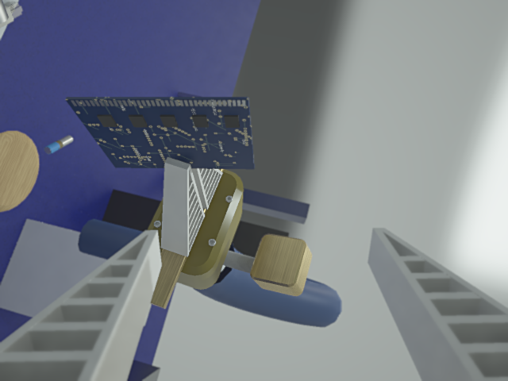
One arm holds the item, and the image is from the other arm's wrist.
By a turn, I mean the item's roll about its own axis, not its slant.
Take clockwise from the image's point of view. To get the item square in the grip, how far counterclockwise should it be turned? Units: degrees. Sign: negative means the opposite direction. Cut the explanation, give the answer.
-16
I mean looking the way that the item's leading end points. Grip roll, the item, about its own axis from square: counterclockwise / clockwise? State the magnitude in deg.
Clockwise, 16°
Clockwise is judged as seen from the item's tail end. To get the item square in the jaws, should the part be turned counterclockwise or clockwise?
Counterclockwise
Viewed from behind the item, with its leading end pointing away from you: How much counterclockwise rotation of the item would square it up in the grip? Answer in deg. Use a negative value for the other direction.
16
